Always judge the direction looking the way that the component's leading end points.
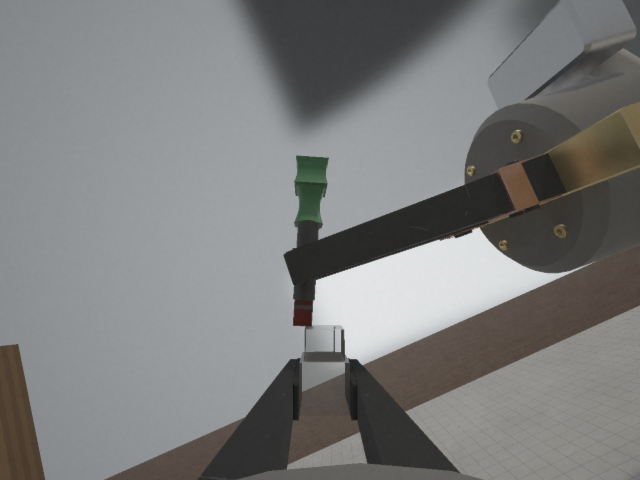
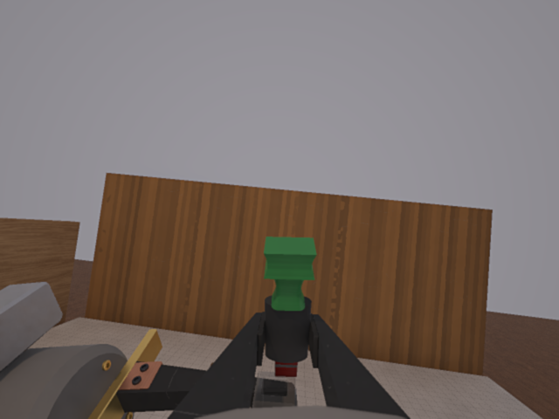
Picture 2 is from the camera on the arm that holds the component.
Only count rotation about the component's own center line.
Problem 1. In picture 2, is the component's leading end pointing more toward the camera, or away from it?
away
